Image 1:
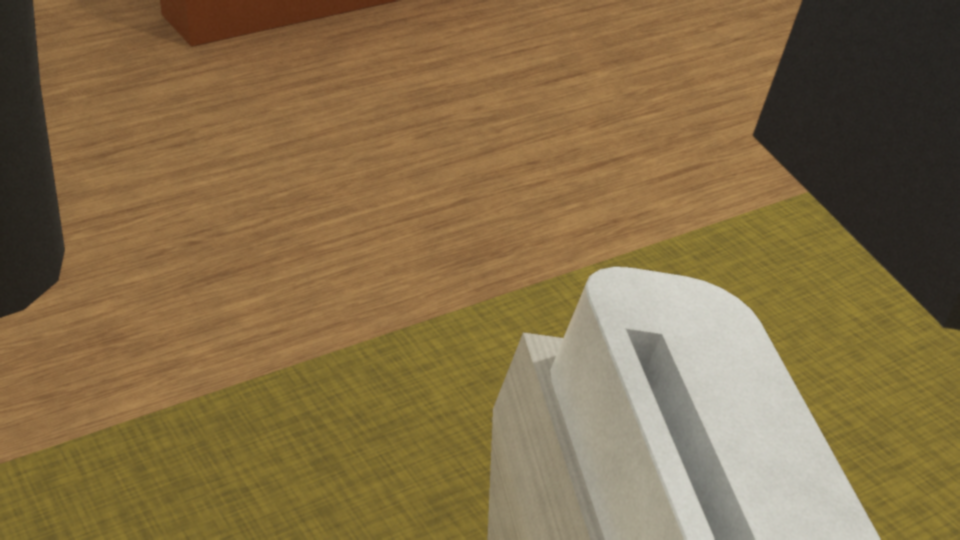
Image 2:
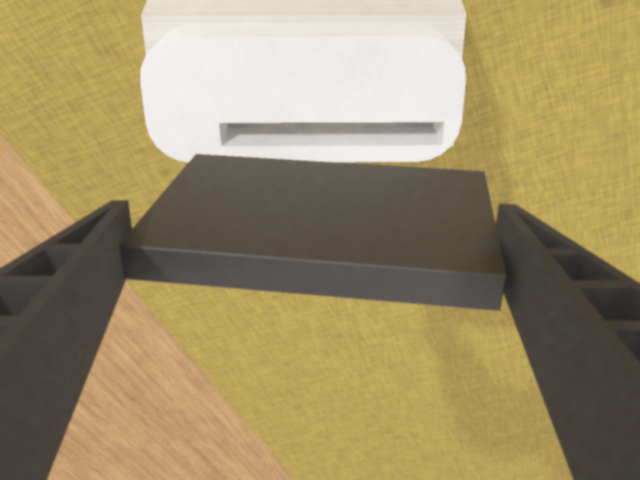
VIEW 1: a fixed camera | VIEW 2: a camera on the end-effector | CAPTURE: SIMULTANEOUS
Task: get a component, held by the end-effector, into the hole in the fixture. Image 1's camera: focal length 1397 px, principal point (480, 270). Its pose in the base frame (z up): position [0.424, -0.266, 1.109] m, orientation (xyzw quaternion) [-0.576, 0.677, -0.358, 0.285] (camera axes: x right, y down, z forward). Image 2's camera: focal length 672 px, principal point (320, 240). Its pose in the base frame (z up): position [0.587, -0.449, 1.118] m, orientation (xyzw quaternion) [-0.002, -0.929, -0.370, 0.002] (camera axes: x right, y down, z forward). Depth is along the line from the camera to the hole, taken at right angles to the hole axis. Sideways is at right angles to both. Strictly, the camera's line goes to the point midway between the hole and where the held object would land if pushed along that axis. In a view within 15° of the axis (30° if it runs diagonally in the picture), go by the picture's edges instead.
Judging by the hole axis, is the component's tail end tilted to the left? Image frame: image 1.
yes
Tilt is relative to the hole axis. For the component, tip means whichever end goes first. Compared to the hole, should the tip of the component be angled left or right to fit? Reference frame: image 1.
Left.
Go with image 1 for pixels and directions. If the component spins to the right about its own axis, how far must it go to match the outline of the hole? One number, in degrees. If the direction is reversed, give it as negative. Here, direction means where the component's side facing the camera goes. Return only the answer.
1
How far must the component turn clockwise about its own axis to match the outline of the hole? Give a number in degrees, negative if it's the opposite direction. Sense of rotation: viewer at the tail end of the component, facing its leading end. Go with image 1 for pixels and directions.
-1
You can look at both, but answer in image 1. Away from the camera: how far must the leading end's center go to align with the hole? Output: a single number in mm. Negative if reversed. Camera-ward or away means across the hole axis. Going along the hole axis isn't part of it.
-3.4
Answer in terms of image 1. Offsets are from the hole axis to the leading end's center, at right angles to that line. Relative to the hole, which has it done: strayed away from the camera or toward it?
away
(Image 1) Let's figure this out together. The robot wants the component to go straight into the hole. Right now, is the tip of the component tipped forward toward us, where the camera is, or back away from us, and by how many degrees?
Forward toward us, 7 degrees.
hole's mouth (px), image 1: (697, 454)
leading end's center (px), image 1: (854, 222)
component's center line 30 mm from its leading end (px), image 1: (933, 30)
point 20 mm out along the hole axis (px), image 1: (745, 360)
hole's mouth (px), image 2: (331, 134)
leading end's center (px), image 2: (336, 175)
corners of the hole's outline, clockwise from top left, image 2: (218, 122), (444, 121), (442, 145), (220, 146)
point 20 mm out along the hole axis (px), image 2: (333, 158)
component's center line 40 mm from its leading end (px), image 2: (310, 262)
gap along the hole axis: 47.4 mm
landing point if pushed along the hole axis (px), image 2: (332, 114)
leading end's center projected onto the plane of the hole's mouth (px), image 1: (731, 458)
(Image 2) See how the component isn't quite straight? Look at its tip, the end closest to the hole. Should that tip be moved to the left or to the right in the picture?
Left
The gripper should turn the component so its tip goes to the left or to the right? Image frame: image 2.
So the tip goes to the left.
